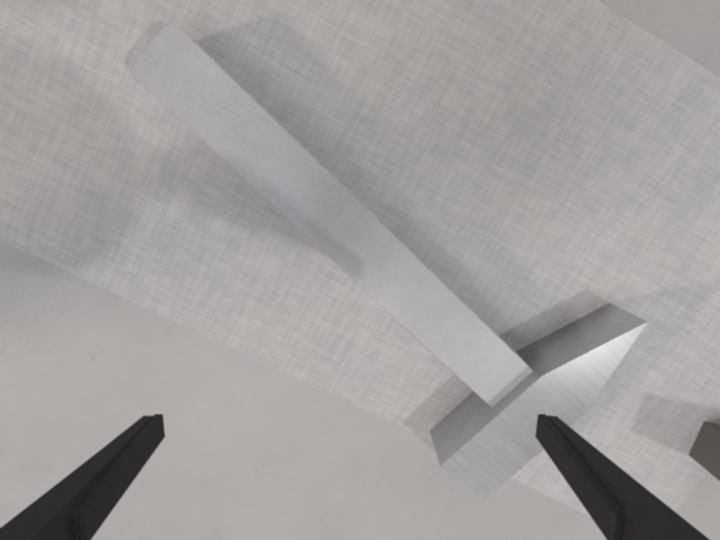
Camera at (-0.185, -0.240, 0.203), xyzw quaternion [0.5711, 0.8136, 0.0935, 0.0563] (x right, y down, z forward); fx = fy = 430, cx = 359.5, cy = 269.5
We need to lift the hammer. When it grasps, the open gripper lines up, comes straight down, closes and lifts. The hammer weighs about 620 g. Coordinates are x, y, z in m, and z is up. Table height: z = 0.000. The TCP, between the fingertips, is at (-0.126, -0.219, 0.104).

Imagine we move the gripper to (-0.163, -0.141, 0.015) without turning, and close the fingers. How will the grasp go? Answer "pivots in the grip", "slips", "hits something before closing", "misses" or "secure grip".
hits something before closing

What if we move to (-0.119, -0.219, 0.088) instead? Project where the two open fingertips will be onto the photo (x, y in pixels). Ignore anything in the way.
(181, 414) and (502, 415)

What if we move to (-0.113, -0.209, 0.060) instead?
(234, 396) and (495, 397)

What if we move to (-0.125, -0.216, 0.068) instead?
(218, 370) and (499, 371)

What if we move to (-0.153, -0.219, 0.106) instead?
(189, 334) and (586, 335)
